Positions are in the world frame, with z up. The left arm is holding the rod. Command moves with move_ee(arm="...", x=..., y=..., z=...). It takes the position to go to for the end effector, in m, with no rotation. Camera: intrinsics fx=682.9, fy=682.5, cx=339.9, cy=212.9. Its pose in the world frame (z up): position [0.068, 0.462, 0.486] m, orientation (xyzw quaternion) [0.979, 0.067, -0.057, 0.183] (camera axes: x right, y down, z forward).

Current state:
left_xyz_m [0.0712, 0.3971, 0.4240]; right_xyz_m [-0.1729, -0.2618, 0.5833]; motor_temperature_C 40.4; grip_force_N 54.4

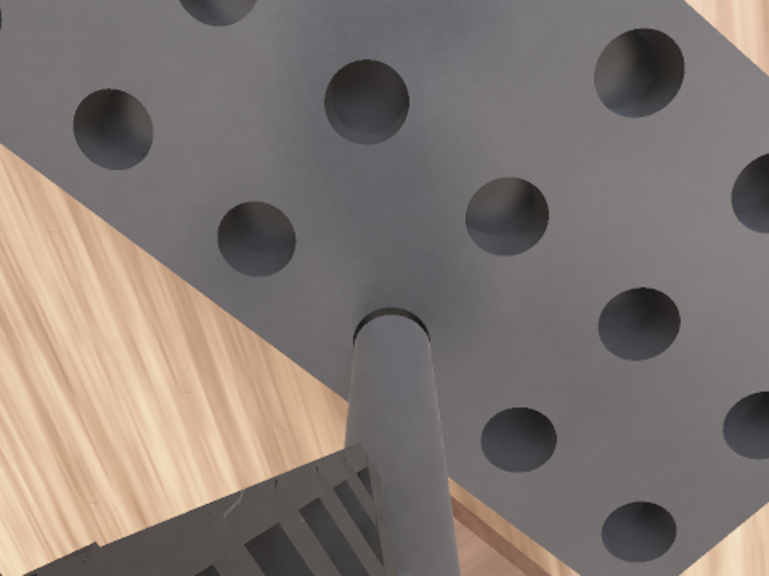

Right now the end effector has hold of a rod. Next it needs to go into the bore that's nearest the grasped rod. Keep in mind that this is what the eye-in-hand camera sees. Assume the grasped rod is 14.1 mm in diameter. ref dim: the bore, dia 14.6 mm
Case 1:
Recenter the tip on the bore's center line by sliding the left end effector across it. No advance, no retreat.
move_ee(arm="left", x=0.0711, y=0.3970, z=0.4240)
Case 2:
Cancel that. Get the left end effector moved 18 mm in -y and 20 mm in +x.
move_ee(arm="left", x=0.0912, y=0.3791, z=0.4240)
